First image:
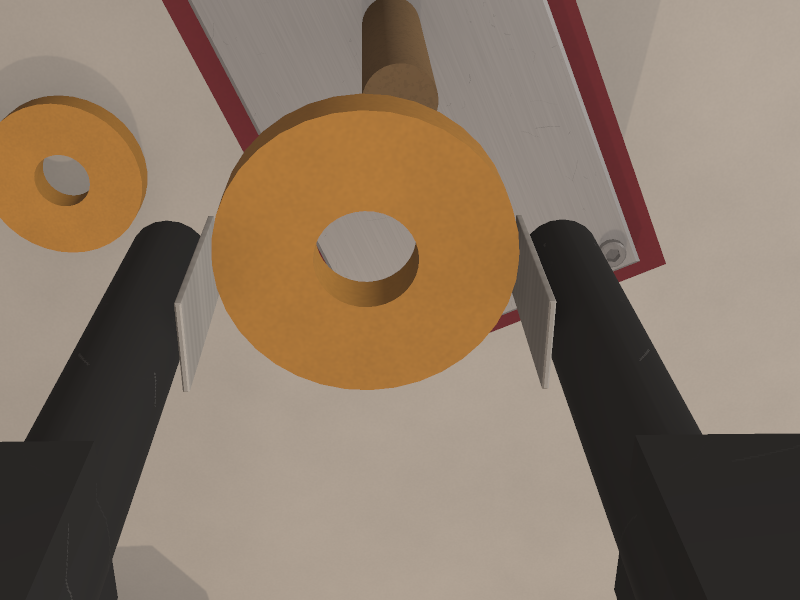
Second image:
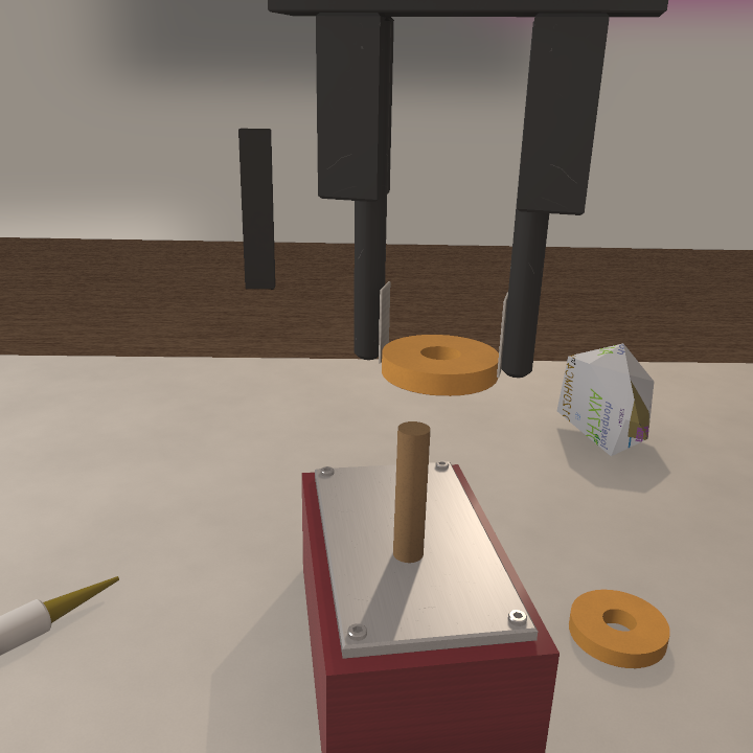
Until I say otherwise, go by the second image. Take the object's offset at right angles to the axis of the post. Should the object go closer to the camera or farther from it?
Closer
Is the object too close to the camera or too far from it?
Too far
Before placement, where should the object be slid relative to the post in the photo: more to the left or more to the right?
It should be slid more to the left.
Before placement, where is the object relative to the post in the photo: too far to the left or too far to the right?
It's too far to the right.
